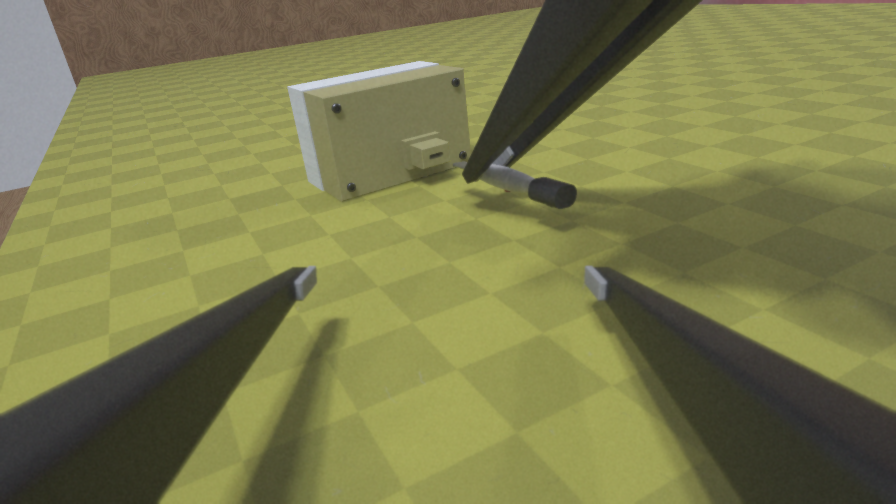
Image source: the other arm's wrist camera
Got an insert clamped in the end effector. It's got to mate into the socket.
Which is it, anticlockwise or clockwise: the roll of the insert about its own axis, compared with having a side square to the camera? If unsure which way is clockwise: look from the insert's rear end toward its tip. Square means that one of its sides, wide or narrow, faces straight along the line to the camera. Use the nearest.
Anticlockwise
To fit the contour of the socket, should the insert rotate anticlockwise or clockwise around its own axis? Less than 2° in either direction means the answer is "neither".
Anticlockwise
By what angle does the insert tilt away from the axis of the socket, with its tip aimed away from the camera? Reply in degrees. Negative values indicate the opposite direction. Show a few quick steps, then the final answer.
Tip at (458, 164)
50 mm back along its center line: (541, 189)
If it were straight, that would be at (534, 192)
The difference has a component of 6.0 px further from the camera
At about 2.02 px/mm, that's 6.0 / 2.02 = 3.0 mm
Its rear end leans asin(3.0 / 50) = 3° that way, so its tip points nearer to the camera
So: -3
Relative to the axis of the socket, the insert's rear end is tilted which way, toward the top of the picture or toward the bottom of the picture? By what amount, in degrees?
Up, 2°
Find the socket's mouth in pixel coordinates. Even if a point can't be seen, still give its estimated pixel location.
(436, 155)
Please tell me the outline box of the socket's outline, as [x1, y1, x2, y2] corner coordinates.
[429, 151, 443, 159]
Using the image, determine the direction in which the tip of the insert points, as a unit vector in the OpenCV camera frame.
[-0.59, -0.30, 0.75]
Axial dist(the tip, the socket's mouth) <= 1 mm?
No
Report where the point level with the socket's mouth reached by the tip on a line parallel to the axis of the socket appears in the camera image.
(436, 155)
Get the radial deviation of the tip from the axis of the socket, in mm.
0.0 mm
